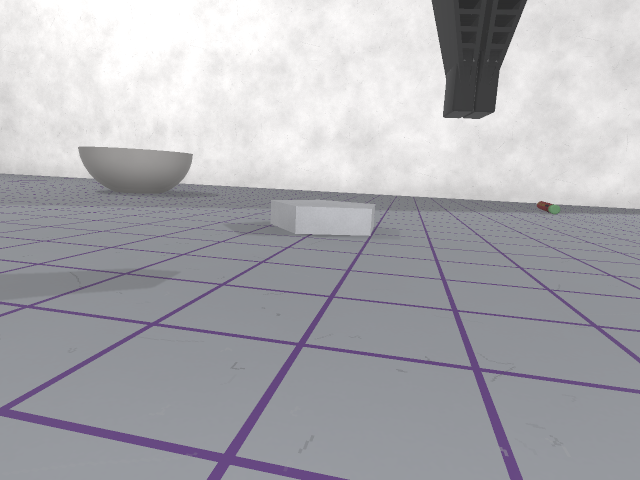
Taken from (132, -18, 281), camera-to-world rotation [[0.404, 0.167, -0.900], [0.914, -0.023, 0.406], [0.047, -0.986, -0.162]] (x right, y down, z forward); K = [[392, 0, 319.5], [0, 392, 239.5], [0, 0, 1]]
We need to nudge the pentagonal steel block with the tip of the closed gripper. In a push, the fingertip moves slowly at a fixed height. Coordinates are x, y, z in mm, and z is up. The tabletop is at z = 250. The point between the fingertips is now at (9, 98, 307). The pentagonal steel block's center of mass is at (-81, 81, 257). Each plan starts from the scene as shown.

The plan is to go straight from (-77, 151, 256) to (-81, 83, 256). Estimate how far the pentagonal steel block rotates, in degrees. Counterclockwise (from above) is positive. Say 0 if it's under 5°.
6

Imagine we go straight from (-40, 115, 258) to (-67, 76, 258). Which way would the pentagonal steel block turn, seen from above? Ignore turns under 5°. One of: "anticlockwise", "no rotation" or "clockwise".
clockwise

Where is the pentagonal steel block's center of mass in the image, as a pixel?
(326, 215)

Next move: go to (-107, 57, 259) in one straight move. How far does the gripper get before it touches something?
About 118 mm

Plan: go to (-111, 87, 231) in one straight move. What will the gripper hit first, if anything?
The pentagonal steel block
